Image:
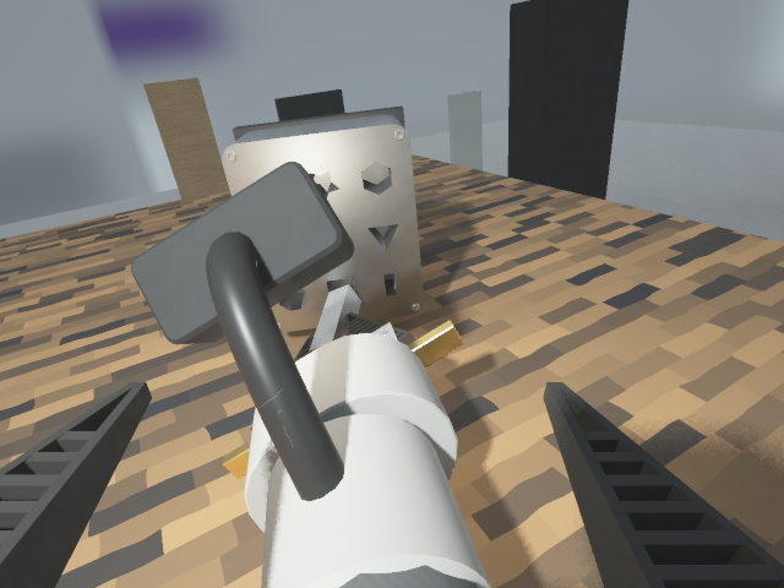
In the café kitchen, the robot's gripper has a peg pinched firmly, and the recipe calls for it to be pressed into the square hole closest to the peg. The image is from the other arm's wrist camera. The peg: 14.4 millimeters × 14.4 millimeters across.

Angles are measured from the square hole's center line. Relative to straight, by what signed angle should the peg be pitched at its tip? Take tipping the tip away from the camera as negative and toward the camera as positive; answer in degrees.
-12°
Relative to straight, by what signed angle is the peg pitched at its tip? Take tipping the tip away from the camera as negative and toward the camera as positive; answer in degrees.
+12°
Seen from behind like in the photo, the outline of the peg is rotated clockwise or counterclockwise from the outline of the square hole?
counterclockwise
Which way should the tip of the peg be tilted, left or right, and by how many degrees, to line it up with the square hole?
Left, 9 degrees
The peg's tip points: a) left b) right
b
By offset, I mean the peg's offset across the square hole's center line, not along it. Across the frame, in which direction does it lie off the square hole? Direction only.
right
